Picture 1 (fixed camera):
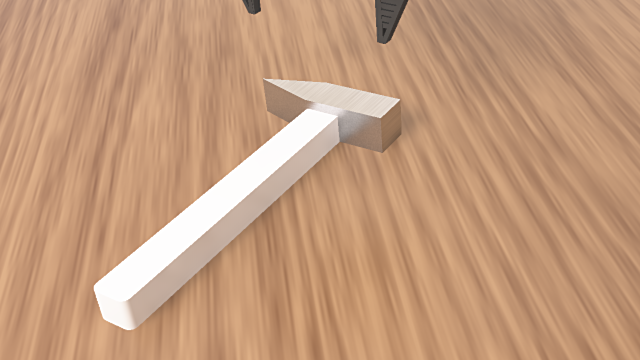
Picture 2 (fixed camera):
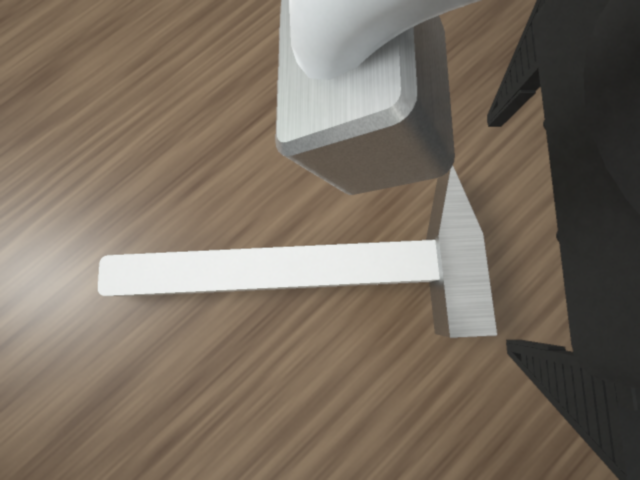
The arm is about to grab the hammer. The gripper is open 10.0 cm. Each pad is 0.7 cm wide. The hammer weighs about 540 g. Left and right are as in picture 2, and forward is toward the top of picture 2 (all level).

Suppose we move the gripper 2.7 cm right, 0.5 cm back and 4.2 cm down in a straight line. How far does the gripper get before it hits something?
All the way
